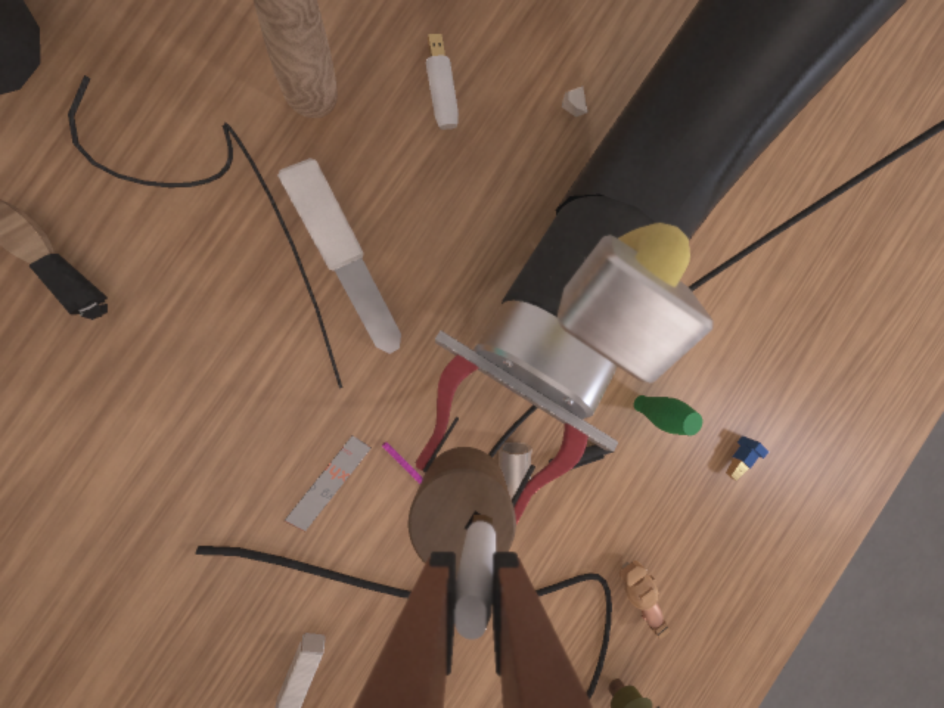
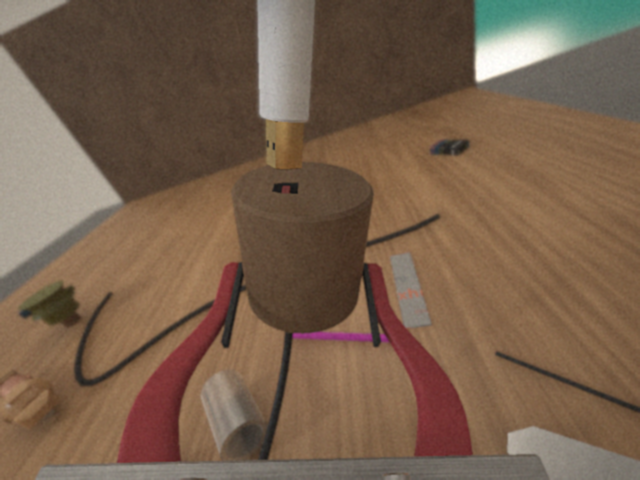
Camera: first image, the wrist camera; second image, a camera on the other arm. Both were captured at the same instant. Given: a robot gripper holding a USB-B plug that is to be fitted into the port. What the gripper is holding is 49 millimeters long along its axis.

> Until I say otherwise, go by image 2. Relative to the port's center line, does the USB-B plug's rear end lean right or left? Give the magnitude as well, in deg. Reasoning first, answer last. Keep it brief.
Leading end at (282, 166)
30 mm back along its center line: (285, 33)
If it were straight, that would be at (276, 31)
The difference has a component of 8.3 px right
At about 4.54 px/mm, that's 8.3 / 4.54 = 1.8 mm
Its rear end leans asin(1.8 / 30) = 3° that way, so its leading end points left
Answer: 3 deg right

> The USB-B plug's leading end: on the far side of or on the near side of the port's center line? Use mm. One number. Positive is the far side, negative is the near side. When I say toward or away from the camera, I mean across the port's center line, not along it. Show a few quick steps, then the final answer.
Image 2: leading end at (282, 166), port at (285, 187)
Image 1: leading end at (483, 524), port at (477, 524)
Let g be the gap along the axis, d the offset away from image 2's camera, and s the offset to the right in image 2
s ≈ -0.5 mm
In image 2 it looks 5.9 mm out along the axis: 0.92 g + 0.4 d = 5.9
In image 1 it looks 0.2 mm out along the axis: 0.38 g + 0.8 d - 0.46 s = 0.2
Solving: g = 8.1 mm, d = -3.9 mm
Answer: -3.9

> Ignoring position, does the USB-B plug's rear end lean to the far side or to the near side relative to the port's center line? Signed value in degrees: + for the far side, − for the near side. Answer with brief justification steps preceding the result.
If it were straight, the USB-B plug would be seen about 71° from end-on
It's seen about 76° from end-on
Its rear end leans 76 - 71 = 5° to the far side, so its leading end points to the near side
Answer: +5

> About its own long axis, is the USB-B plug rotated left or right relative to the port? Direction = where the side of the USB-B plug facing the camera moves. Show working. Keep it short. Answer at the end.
Across its leading end, its midline runs from (270, 167) to (294, 165)
Matched to the port, that would run from (269, 165) to (296, 167)
So it's rolled about 32° right
Answer: Right
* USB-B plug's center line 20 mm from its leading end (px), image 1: (479, 554)
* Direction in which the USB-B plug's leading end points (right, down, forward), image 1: [0.10, -0.02, 1.00]
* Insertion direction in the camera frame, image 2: [-0.03, 0.83, 0.56]
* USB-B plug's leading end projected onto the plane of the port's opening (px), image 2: (284, 193)
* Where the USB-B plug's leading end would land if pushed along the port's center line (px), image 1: (482, 516)
